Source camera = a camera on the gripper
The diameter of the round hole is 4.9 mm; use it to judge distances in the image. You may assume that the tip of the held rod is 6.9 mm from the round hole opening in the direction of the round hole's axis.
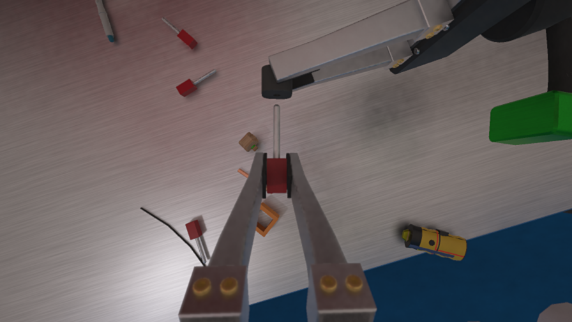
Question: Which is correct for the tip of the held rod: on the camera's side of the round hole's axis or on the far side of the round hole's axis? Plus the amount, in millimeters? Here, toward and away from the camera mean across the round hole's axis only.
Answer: Hard to tell from this view: somewhere between 8.0 mm to the camera's side and 2.0 mm to the far side. A closer look or another angle would help.

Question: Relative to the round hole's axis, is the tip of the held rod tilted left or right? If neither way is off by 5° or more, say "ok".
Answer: ok

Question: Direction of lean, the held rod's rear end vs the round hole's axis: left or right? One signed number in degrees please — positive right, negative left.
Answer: 0
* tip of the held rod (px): (276, 104)
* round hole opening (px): (276, 95)
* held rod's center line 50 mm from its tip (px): (276, 179)
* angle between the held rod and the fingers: 60°
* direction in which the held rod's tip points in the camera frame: [0.00, -1.00, 0.06]
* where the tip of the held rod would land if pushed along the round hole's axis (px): (276, 94)
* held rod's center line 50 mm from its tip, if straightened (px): (276, 179)
